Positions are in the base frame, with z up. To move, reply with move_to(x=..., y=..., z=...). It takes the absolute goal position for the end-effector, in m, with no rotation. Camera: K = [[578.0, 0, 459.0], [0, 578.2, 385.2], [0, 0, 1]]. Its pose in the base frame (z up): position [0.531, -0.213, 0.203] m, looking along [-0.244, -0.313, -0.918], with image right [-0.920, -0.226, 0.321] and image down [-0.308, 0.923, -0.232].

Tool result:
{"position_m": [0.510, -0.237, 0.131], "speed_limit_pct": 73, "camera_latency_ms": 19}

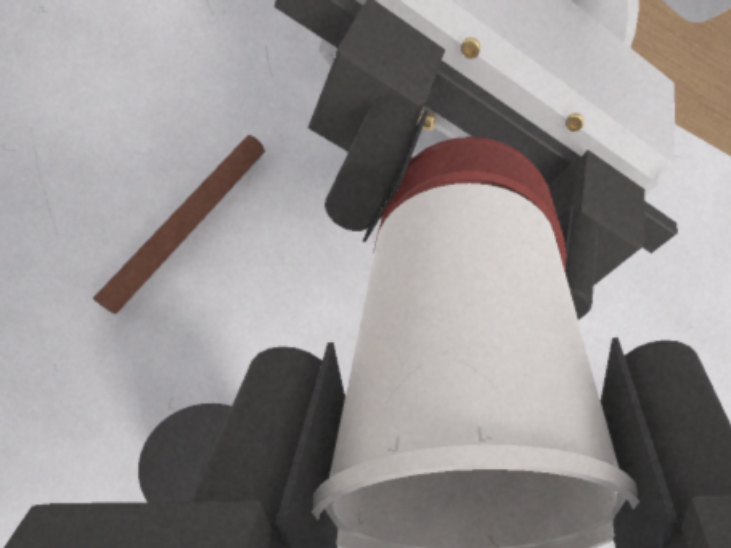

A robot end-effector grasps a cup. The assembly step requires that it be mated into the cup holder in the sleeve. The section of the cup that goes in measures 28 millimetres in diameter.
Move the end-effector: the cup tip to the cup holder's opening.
move_to(x=0.502, y=-0.253, z=0.100)
